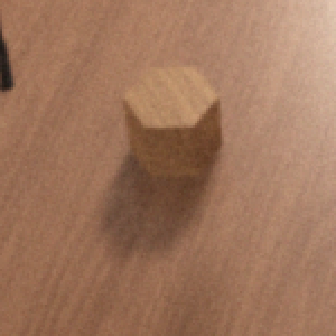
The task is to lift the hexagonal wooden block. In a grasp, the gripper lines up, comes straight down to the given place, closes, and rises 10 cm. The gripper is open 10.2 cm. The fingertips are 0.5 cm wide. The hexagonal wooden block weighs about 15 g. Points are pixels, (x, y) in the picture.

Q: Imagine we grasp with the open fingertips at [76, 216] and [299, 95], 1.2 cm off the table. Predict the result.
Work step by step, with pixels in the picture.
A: Way in: clear.
The fingers overlap it by 1.6 cm from their tips.
They meet a corner or a slope.
That's too steep for friction to hold.
Answer: It slips out as the fingers close.
